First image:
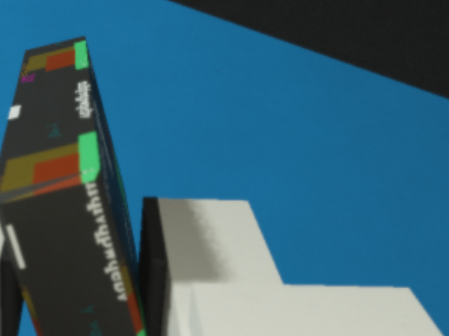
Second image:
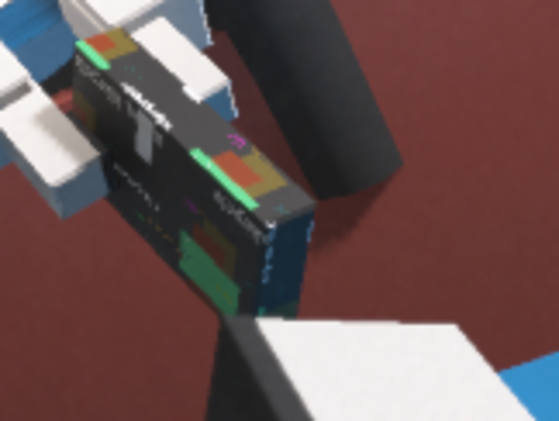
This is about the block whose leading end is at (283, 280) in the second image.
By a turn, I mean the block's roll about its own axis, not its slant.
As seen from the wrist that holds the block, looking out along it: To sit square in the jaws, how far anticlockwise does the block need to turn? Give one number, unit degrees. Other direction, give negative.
-16
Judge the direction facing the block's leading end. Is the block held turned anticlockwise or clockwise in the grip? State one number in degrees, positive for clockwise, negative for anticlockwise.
+16
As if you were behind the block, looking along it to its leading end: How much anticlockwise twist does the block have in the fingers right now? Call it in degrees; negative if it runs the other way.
+16
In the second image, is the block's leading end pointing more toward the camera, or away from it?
toward
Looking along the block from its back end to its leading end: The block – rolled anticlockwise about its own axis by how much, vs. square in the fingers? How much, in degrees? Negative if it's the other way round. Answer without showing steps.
+16
